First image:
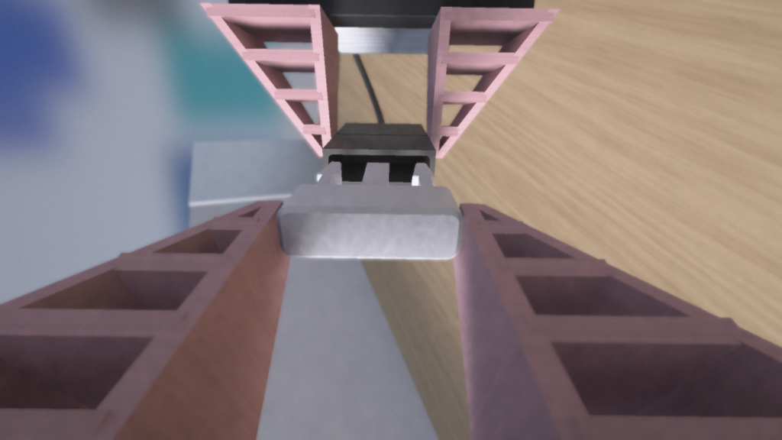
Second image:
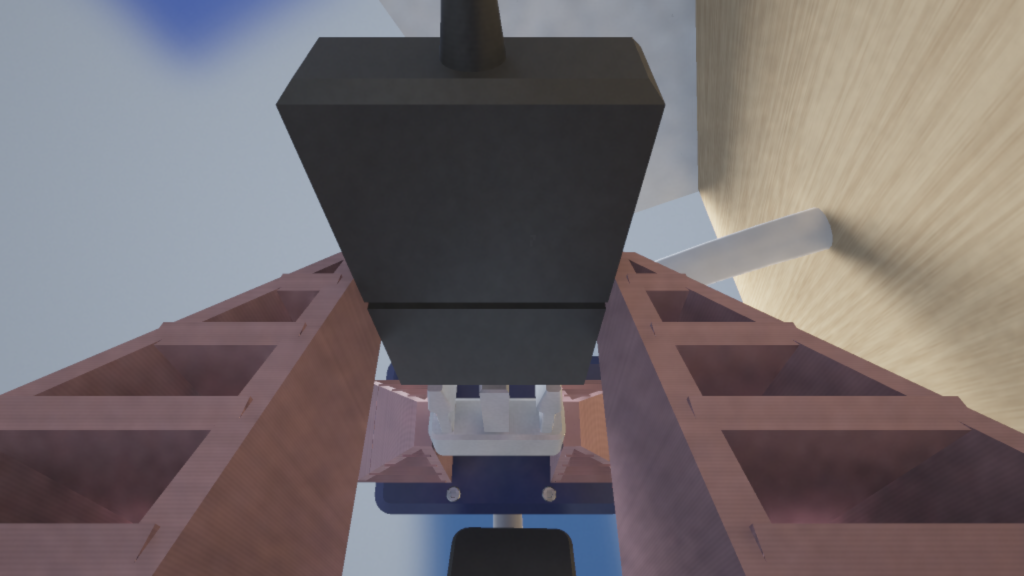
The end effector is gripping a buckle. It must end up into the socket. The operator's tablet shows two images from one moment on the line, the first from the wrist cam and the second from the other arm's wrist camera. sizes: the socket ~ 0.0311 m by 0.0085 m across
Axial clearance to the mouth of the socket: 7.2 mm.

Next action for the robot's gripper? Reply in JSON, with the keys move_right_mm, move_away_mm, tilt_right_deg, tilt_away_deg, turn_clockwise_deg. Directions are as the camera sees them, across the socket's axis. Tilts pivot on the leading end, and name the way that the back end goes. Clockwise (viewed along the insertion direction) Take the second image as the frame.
{"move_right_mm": 0.0, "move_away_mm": -0.1, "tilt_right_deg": 0, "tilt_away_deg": 0, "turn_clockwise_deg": 0}
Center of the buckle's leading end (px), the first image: (378, 175)
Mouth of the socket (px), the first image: (379, 168)
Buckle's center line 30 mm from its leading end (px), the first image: (372, 218)
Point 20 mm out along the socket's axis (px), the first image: (376, 190)
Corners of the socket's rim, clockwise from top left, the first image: (327, 154), (430, 155), (428, 182), (329, 181)
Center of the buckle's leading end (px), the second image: (494, 374)
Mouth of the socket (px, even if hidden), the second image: (493, 357)
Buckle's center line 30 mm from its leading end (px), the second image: (497, 426)
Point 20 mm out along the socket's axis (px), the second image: (496, 400)
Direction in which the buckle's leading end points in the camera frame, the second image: [0.00, -0.62, -0.79]
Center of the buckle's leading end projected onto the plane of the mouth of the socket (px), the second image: (493, 357)
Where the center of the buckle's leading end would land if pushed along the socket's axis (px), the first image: (379, 169)
